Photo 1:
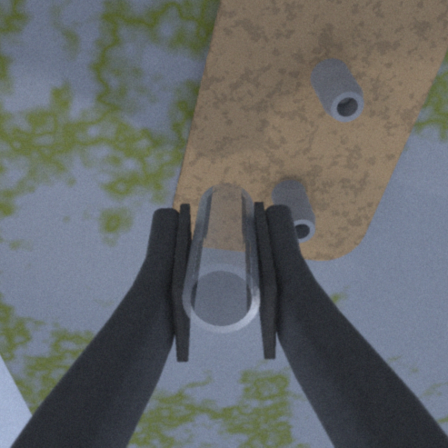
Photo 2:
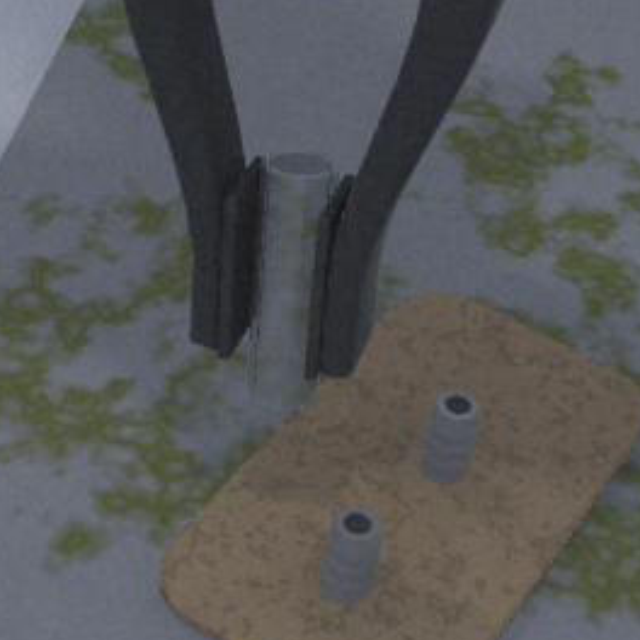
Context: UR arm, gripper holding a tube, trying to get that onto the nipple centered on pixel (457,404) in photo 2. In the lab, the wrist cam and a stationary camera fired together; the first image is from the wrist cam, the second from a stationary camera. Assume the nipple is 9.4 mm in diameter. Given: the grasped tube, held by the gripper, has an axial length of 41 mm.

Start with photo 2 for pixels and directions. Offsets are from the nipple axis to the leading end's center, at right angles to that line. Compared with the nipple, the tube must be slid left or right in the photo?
Right
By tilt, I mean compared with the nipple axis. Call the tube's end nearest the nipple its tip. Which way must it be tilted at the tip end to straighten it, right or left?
left
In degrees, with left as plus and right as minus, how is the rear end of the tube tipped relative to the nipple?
+4°
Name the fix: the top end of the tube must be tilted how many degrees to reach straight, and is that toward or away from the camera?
17 degrees toward the camera
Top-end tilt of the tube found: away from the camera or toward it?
The top end is tilted 17° away from the camera.
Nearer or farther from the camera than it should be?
nearer
